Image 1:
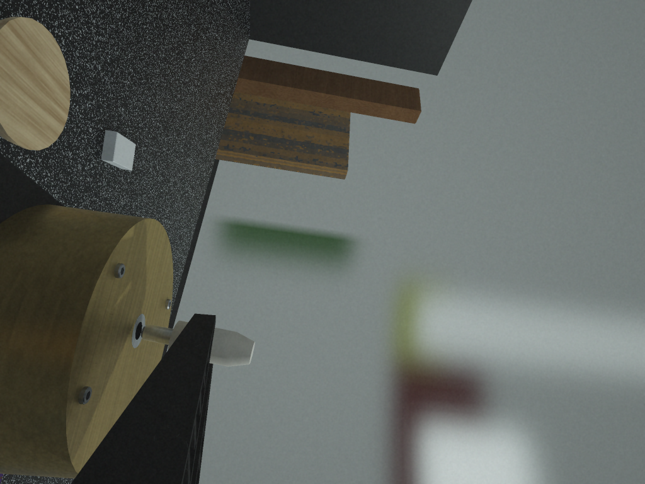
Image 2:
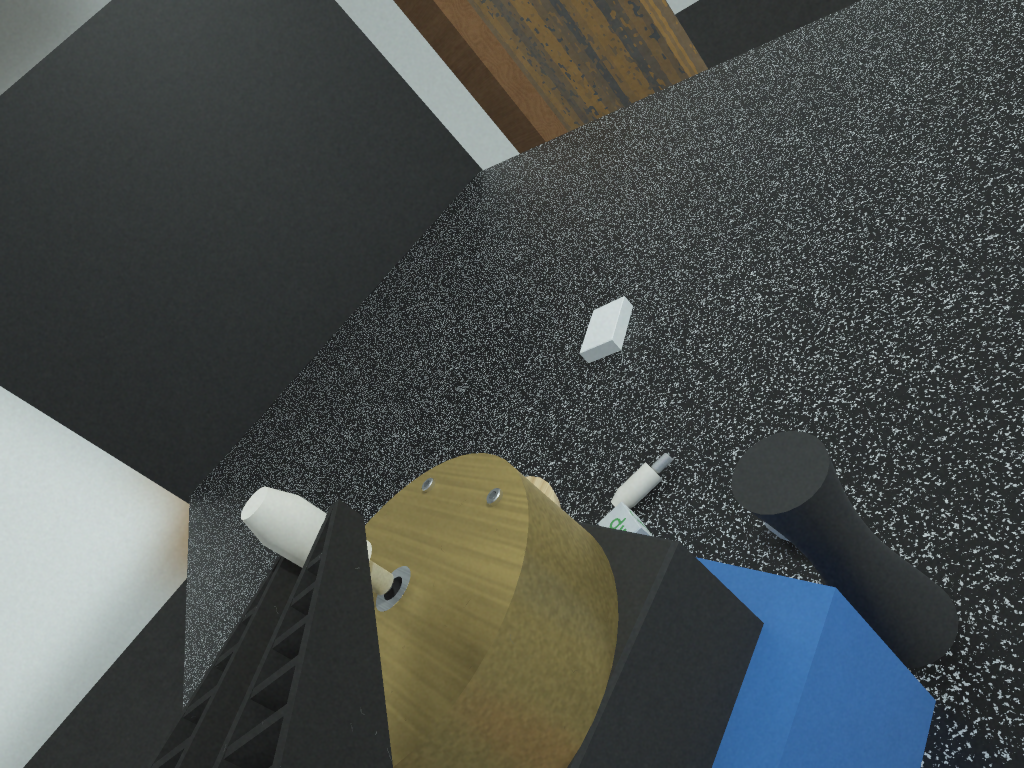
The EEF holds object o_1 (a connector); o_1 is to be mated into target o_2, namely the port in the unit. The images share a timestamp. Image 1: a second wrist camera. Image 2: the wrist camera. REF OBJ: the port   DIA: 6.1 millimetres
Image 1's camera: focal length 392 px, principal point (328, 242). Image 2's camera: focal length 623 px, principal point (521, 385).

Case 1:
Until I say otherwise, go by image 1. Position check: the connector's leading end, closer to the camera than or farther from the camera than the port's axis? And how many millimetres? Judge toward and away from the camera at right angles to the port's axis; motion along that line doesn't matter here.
0 mm
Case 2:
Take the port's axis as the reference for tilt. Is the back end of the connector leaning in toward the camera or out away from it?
toward
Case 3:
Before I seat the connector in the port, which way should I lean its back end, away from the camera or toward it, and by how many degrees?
Away from the camera, by 2.0 degrees.
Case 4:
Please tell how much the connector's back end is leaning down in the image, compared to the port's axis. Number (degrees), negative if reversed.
+4.9
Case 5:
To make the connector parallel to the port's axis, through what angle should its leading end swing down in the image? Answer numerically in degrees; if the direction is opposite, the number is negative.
+4.9
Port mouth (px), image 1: (138, 330)
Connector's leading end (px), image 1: (143, 331)
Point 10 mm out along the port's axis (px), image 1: (168, 334)
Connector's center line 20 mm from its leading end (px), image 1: (200, 342)
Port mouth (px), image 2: (393, 588)
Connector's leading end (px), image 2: (387, 585)
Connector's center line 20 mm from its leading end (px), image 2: (322, 545)
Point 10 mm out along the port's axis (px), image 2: (361, 567)
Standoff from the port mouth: 2 mm
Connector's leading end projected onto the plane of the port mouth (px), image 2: (392, 589)
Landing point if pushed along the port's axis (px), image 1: (138, 330)
